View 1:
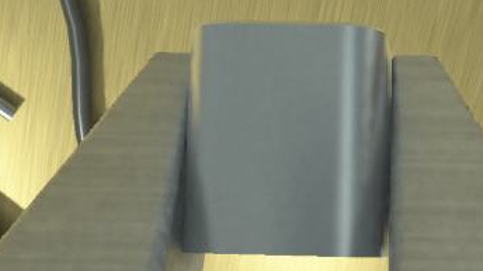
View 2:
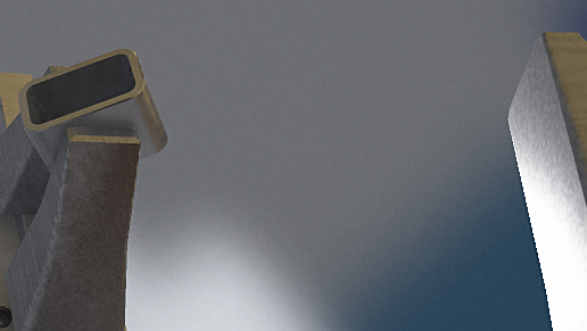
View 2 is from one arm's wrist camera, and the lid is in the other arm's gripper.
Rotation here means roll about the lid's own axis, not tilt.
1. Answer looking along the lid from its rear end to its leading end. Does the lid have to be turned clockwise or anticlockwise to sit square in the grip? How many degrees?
clockwise, 2°
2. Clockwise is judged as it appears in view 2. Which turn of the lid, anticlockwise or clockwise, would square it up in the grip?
anticlockwise
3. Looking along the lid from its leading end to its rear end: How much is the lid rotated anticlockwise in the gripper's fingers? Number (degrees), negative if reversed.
-2
